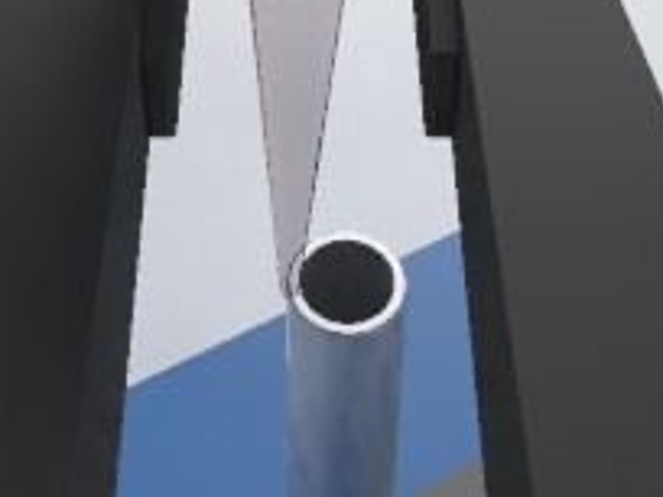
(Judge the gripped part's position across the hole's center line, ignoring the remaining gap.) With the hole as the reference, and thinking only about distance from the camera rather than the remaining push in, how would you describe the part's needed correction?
Further from the camera
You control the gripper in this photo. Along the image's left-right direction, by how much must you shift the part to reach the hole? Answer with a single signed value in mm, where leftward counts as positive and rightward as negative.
-5.8 mm
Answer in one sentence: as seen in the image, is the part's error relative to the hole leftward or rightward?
Its error is leftward.
